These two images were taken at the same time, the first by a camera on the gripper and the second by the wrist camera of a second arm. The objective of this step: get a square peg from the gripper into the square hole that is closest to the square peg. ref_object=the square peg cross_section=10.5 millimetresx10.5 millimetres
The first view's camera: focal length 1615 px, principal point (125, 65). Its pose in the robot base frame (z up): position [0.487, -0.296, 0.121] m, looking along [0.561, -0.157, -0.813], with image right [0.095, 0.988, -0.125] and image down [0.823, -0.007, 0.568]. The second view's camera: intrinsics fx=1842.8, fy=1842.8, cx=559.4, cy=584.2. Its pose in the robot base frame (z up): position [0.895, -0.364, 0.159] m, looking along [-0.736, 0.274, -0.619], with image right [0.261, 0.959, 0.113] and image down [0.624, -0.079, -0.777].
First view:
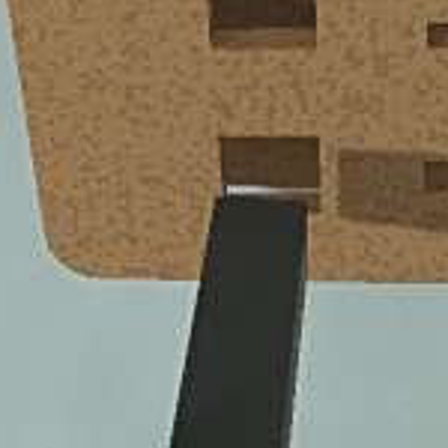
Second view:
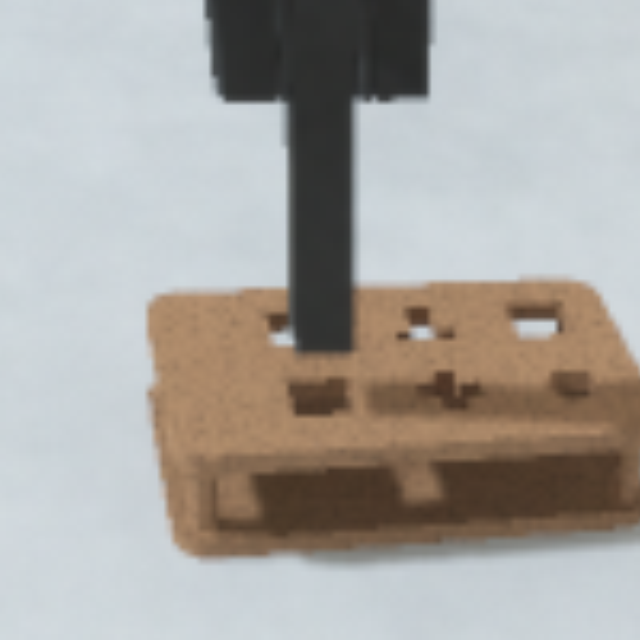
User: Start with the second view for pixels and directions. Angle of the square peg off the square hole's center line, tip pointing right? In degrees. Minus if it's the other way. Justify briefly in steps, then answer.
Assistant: Tip at (321, 341)
50 mm back along its center line: (320, 83)
If it were straight, that would be at (331, 83)
The difference has a component of 10.8 px left
At about 6.07 px/mm, that's 10.8 / 6.07 = 1.8 mm
Its back end leans asin(1.8 / 50) = 2° that way, so its tip points right
=> 2

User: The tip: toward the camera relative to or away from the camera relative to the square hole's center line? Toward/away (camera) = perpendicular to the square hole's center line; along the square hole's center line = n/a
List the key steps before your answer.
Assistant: The second view: tip at (321, 341), square hole at (321, 396)
The first view: tip at (262, 231), square hole at (270, 175)
Let g be the gap along the axis, d the offset away from the second view's camera, and s the offset to the right in the second view
s ≈ -0.5 mm
In the second view it looks 10.1 mm out along the axis: 0.84 g + 0.55 d = 10.1
In the first view it looks 6.4 mm out along the axis: 0.62 g - 0.78 d + 0.06 s = 6.4
Solving: g = 11.5 mm, d = 0.9 mm
=> away
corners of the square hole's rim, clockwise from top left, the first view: (218, 136), (319, 136), (321, 214), (224, 213)
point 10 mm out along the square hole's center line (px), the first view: (266, 229)
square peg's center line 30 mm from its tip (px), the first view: (234, 427)
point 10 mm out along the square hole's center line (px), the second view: (323, 351)
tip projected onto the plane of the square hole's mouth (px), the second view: (319, 394)
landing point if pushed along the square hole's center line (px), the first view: (267, 168)

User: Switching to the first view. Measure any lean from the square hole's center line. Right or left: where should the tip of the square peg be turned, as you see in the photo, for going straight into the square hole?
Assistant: left

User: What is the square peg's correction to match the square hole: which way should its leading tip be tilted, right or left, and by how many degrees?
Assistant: Left, 2 degrees
